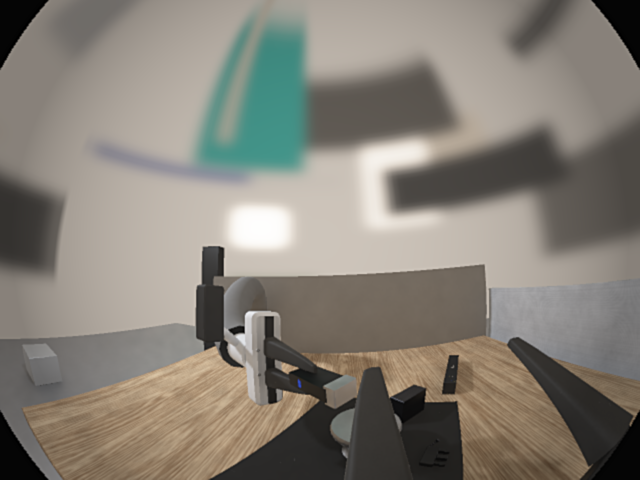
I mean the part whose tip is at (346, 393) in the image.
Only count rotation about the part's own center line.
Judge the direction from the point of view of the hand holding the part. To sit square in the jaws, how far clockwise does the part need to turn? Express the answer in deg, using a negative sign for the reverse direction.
-8

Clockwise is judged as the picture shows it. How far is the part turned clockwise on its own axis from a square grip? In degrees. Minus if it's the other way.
-8
